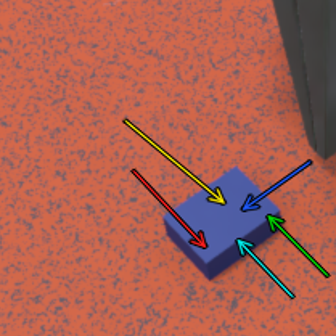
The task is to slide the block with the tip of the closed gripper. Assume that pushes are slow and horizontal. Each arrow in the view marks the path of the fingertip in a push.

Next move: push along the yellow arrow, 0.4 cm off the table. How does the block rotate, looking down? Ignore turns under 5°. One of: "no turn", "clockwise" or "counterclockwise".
clockwise
